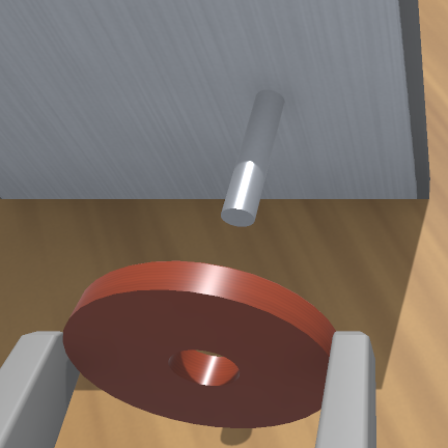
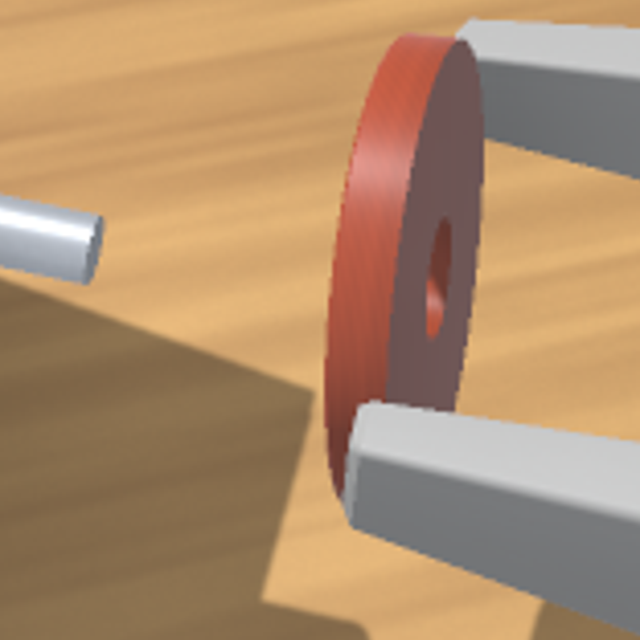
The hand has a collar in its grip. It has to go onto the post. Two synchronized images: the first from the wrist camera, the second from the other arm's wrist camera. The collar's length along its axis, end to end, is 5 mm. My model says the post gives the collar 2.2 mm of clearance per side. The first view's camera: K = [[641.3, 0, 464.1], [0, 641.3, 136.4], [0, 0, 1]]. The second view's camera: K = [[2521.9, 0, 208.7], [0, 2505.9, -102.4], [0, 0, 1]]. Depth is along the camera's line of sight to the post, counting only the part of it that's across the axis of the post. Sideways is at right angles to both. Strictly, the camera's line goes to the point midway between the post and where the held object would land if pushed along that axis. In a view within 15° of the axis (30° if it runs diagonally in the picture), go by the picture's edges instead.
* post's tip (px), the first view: [237, 217]
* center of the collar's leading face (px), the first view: [214, 339]
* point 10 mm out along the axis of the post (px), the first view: [224, 265]
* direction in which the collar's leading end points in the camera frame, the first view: [0.03, -0.66, 0.75]
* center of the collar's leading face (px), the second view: [381, 270]
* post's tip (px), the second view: [94, 250]
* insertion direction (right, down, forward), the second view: [-0.97, -0.18, 0.16]
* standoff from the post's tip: 24 mm
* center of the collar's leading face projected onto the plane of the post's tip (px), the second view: [102, 212]
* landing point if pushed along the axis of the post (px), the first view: [248, 211]
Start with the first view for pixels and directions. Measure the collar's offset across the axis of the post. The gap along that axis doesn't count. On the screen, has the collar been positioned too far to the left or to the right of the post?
It has been positioned too far to the right.
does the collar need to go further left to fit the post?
yes
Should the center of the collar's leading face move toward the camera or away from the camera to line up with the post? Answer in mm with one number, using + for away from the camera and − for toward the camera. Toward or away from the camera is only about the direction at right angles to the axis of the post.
+3
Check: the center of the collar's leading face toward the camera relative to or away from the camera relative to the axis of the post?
toward
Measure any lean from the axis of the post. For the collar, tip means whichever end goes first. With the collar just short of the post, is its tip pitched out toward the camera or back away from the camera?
Back away from the camera
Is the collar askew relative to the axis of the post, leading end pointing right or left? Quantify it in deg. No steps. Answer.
4° right
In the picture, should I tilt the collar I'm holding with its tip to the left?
Yes
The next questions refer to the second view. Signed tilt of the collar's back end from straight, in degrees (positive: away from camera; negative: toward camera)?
-7°
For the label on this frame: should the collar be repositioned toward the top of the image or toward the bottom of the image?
Bottom
